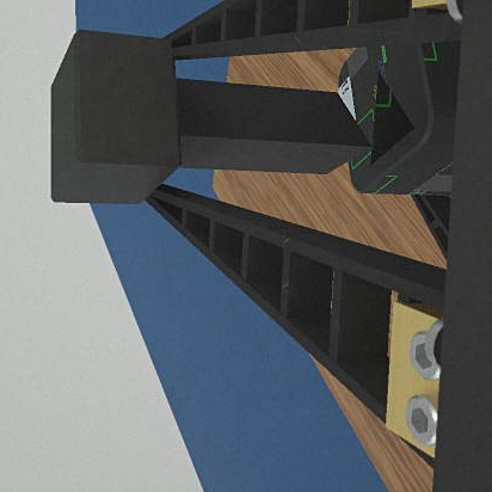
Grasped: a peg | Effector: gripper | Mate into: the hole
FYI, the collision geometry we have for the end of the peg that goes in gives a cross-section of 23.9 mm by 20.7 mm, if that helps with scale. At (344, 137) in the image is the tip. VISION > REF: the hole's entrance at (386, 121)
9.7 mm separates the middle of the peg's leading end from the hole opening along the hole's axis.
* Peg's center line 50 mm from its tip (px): (174, 126)
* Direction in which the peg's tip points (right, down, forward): [0.93, 0.06, 0.35]
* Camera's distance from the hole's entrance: 20.6 cm
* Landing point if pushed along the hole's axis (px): (377, 139)
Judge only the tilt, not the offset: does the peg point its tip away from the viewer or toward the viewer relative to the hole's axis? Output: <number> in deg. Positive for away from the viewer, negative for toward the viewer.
+9
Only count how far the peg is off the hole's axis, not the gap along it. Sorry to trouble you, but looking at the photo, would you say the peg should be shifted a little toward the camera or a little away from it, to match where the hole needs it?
toward
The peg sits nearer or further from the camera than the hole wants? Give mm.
Further, 5.4 mm.
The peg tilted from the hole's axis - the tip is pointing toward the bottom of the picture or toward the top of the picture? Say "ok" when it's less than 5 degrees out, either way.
ok
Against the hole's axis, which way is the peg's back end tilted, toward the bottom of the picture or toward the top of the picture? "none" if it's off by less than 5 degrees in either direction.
none
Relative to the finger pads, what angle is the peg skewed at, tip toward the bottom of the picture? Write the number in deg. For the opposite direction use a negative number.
+1
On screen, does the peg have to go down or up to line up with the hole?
Up
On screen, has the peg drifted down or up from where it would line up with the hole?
Down
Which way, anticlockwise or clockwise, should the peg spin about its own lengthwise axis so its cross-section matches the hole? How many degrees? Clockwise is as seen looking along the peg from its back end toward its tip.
Anticlockwise, 2 degrees
